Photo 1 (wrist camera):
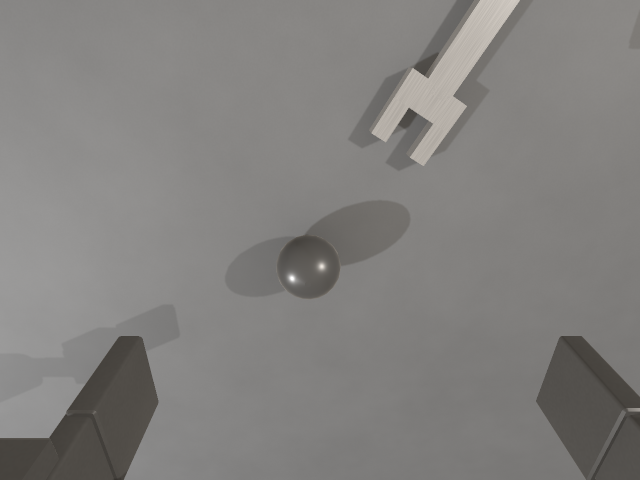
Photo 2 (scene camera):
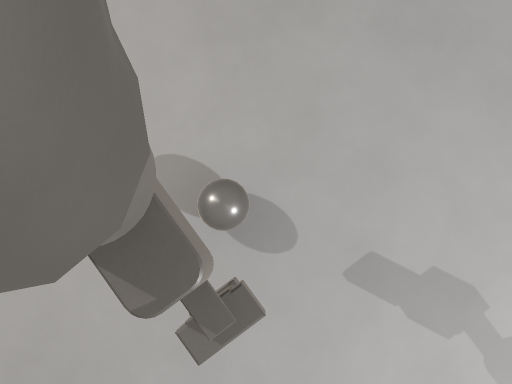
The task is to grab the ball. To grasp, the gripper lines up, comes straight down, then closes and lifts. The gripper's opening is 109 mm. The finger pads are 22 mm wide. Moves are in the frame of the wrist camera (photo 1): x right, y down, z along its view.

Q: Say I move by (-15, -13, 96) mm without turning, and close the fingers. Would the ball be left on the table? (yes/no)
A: yes

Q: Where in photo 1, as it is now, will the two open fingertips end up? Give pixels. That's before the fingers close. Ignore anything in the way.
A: (204, 282) and (409, 283)

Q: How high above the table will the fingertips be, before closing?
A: 30 mm

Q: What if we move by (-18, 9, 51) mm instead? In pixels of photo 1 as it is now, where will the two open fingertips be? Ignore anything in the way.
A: (164, 349) and (429, 349)

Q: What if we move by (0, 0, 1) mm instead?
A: (153, 369) and (543, 368)
